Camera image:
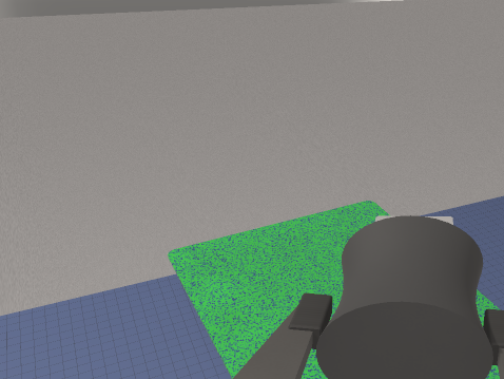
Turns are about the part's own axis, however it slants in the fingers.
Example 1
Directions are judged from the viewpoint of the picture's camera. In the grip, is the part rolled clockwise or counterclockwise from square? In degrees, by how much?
counterclockwise, 5.0°
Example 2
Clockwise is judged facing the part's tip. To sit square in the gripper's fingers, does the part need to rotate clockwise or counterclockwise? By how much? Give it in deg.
counterclockwise, 5.0°
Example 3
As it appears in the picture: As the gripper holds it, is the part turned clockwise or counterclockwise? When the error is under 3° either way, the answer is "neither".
counterclockwise
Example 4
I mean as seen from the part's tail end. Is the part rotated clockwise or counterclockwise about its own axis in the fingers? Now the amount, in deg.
counterclockwise, 5.0°
